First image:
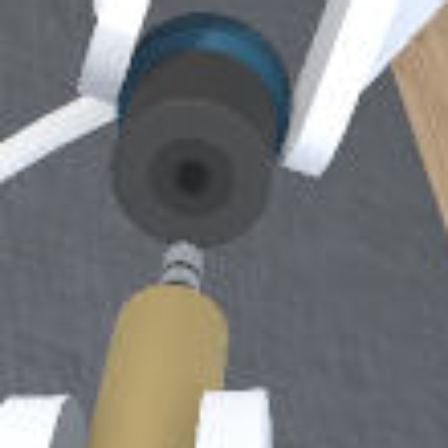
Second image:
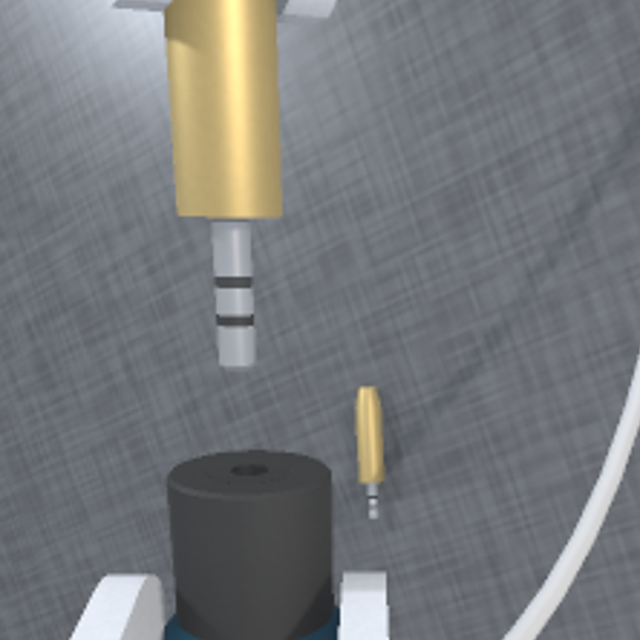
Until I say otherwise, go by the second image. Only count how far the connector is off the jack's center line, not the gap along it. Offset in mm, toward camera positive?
-4 mm

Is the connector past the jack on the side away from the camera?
Yes

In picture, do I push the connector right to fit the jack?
Yes
